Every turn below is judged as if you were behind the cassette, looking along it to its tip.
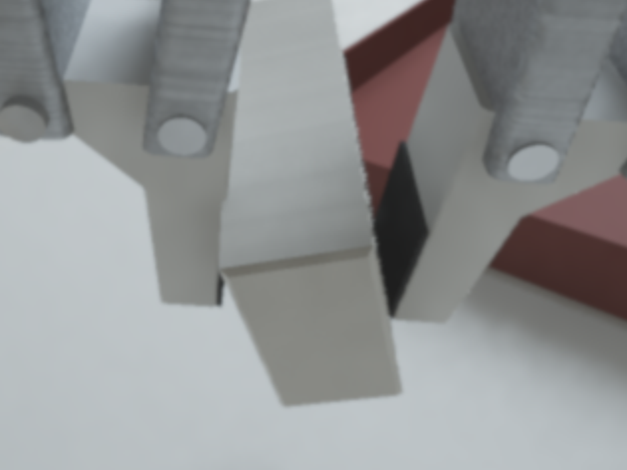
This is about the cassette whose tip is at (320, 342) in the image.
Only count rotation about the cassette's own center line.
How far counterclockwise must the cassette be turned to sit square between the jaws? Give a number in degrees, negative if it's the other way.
+20
